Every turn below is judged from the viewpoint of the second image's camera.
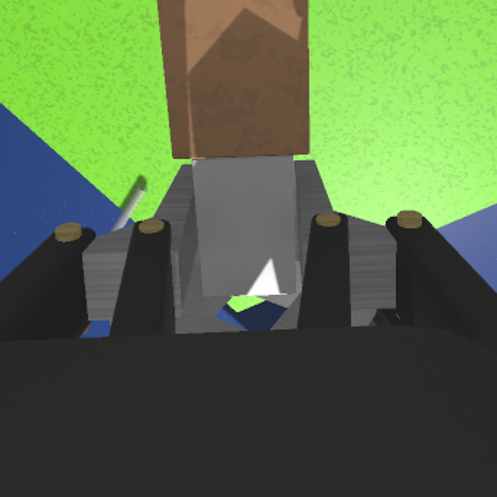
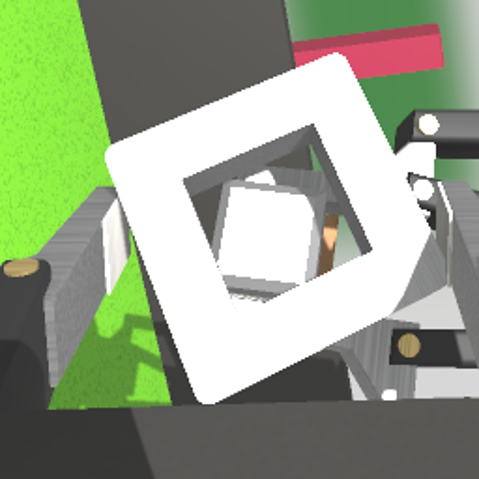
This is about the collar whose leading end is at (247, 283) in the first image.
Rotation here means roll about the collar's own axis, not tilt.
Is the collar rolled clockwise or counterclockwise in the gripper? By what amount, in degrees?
24.3 deg counterclockwise
